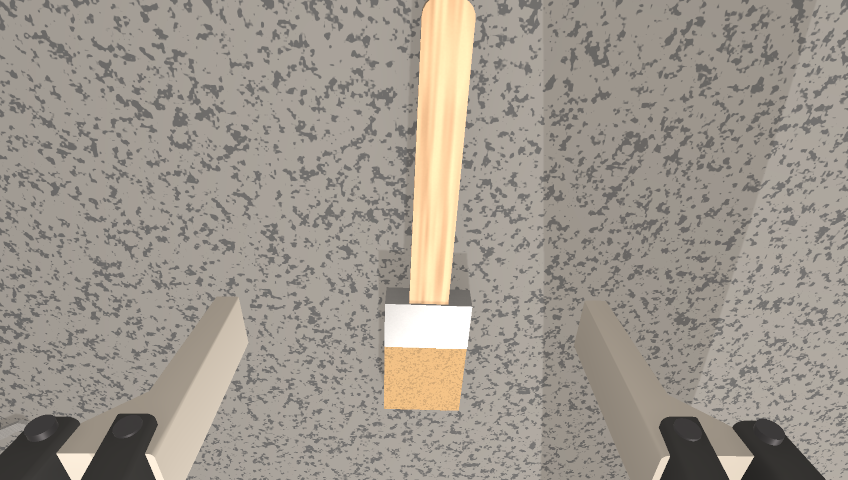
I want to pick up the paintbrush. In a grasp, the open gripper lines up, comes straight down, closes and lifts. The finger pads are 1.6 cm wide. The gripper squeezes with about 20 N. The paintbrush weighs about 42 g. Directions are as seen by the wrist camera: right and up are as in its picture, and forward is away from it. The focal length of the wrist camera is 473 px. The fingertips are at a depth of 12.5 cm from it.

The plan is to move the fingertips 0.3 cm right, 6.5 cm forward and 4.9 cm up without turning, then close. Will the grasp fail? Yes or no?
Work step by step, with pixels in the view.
Open fingertips: [312, 170] and [532, 174]
Their height above the table: 0.7 cm
Way in: clear.
The fingers overlap it by 0.5 cm from their tips.
Width at the pads: 1.7 cm
Once gripped, the pads press on it head-on.
Weight: about 42 g
Center of mass: [429, 280], 5.3 cm horizontally from the middle of where it's gripped
The pads can hold that.
Answer: No

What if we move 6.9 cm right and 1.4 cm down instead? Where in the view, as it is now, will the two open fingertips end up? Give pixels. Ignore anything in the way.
[507, 372] and [838, 374]

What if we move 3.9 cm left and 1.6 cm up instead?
[97, 258] and [434, 263]

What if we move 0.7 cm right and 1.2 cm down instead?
[270, 366] and [605, 369]

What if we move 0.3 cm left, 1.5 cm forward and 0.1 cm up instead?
[252, 310] and [552, 313]

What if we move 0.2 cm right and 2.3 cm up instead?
[250, 233] and [585, 238]

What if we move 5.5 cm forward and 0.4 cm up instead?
[298, 286] and [531, 289]

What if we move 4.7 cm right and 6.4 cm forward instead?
[423, 293] and [644, 296]

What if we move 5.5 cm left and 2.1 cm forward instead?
[91, 308] and [379, 312]
